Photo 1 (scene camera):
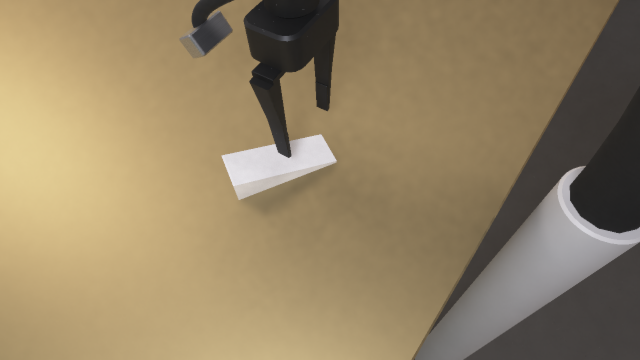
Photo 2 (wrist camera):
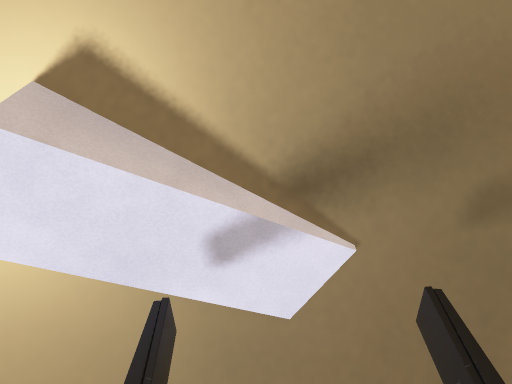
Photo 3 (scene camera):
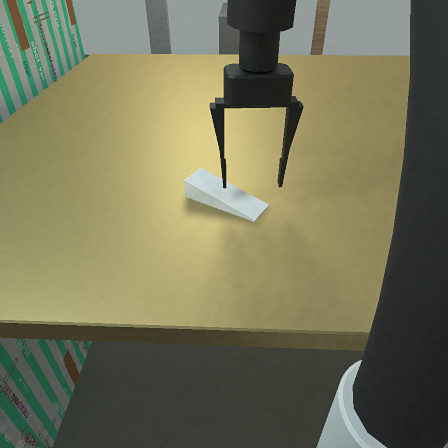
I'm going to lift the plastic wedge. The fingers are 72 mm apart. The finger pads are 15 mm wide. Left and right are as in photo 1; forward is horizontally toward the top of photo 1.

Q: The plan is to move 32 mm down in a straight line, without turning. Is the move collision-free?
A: No.
